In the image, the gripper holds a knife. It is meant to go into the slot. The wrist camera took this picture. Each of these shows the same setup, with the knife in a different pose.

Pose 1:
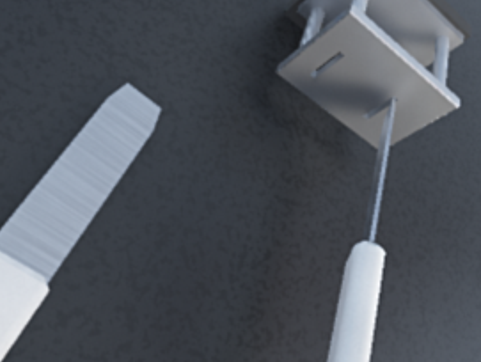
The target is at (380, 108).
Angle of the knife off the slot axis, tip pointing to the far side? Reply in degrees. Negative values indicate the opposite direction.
0

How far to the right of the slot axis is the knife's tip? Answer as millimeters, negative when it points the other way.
+3

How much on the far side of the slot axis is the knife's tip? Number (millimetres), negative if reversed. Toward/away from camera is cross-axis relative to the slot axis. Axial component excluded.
-4
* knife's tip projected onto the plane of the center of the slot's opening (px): (390, 102)
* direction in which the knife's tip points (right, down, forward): [0.15, -0.77, 0.62]

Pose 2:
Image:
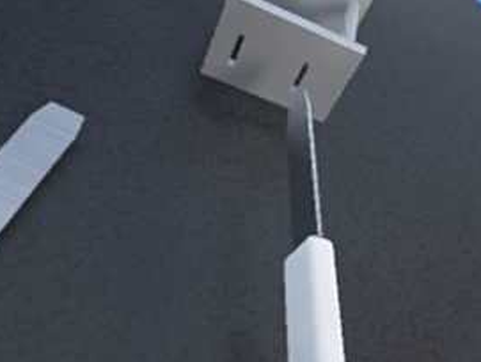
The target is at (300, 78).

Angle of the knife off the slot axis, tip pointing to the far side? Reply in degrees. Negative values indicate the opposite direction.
-2

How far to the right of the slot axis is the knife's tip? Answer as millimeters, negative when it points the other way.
+1

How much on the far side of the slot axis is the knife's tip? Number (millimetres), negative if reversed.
-7
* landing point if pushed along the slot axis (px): (305, 63)
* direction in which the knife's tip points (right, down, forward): [-0.11, -0.78, 0.61]

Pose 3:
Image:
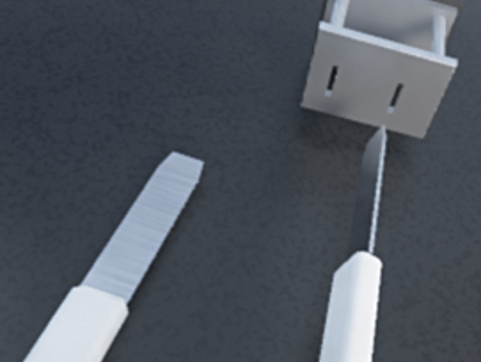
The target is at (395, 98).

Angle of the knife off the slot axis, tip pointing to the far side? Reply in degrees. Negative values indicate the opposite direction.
+3

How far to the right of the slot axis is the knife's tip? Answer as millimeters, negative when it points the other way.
-5

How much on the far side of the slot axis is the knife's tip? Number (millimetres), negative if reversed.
+1
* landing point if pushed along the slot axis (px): (380, 98)
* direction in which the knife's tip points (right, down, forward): [0.11, -0.69, 0.72]

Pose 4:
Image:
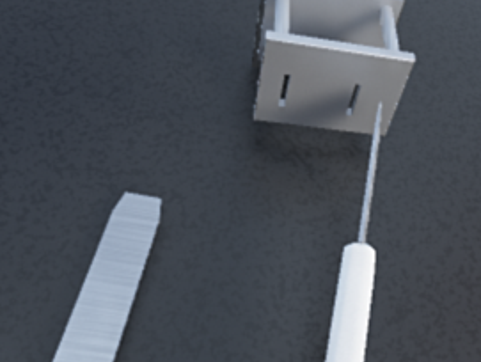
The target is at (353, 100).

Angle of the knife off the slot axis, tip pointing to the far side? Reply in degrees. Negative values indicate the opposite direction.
+2

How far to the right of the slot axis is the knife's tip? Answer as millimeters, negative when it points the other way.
+9

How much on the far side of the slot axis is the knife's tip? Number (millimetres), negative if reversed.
-3
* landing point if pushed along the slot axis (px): (377, 92)
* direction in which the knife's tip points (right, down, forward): [0.12, -0.75, 0.65]

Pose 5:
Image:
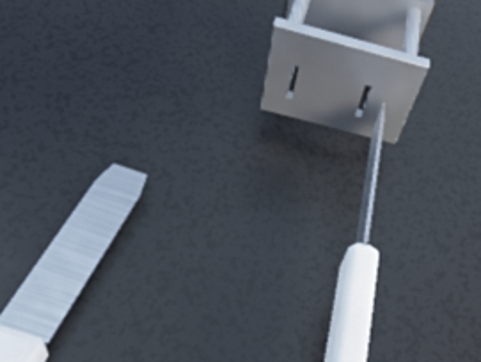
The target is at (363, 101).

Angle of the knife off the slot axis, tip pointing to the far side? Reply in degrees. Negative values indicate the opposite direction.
0

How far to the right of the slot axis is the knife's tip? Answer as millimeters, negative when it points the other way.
+6

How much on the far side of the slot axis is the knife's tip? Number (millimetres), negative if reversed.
+3
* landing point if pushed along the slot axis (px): (380, 111)
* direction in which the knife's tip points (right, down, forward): [0.12, -0.75, 0.65]

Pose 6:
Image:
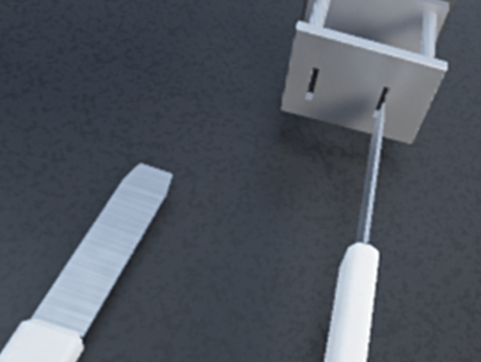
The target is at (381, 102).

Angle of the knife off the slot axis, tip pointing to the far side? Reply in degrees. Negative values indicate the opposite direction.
0

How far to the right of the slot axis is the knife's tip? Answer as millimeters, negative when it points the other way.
0

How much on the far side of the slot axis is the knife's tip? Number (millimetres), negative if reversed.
0
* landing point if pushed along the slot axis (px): (381, 102)
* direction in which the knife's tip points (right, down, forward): [0.12, -0.75, 0.65]
